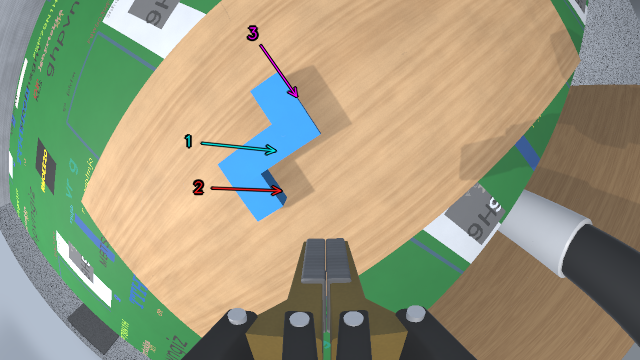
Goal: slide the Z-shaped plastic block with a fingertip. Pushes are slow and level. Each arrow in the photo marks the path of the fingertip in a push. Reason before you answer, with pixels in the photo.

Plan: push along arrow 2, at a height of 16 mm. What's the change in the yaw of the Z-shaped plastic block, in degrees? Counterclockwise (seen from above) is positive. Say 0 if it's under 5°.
Center of mass: [269, 147]
Path: [212, 188] to [280, 190]
Looking along the push, its line passes 30 mm right of the center of mass.
Pushing on the right turns it counterclockwise.
Answer: 36
